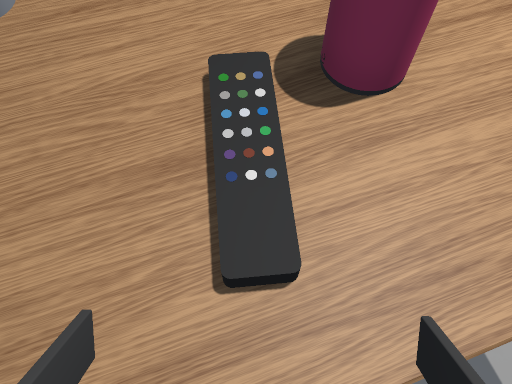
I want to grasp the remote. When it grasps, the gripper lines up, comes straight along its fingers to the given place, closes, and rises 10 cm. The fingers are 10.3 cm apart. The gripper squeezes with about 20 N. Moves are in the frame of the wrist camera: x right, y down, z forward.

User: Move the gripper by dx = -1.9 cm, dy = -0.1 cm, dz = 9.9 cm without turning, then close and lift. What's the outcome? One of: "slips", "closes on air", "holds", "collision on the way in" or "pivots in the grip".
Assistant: holds

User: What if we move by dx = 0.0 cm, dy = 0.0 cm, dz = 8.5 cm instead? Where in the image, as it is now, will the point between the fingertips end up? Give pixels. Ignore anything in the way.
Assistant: (255, 280)
